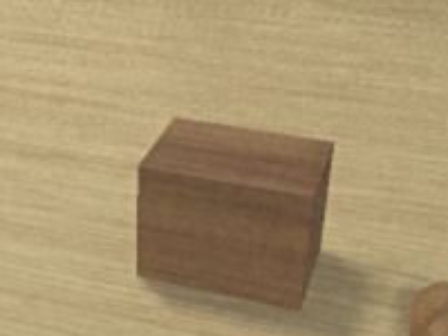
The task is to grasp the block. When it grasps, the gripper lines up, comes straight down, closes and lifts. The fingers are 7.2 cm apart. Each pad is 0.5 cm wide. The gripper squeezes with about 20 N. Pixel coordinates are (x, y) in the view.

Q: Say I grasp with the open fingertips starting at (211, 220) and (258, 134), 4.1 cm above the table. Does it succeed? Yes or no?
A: Yes
